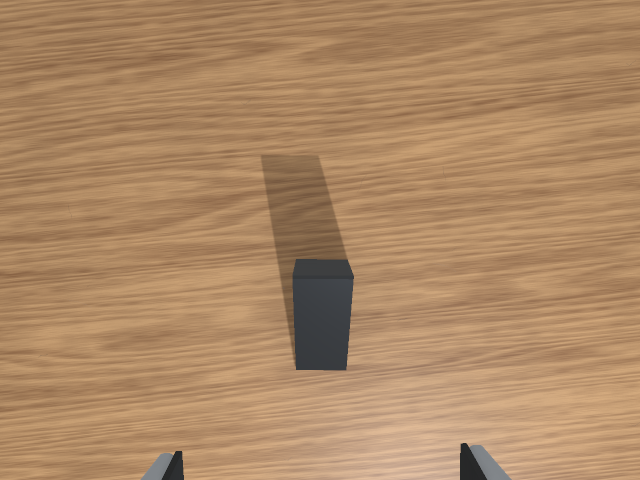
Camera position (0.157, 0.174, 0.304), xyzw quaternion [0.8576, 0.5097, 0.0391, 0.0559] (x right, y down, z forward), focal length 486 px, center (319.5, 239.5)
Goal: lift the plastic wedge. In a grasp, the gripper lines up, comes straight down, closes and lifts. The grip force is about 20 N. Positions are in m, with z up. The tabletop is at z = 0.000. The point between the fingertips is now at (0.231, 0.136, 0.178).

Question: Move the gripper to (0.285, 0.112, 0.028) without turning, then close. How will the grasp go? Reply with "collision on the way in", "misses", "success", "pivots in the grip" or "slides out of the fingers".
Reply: misses

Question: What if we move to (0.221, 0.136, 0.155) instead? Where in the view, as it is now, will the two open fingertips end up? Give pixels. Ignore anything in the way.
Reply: (187, 408) and (425, 402)

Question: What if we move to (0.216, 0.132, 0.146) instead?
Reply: (176, 390) and (402, 384)

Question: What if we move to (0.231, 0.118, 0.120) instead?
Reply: (183, 407) and (376, 402)
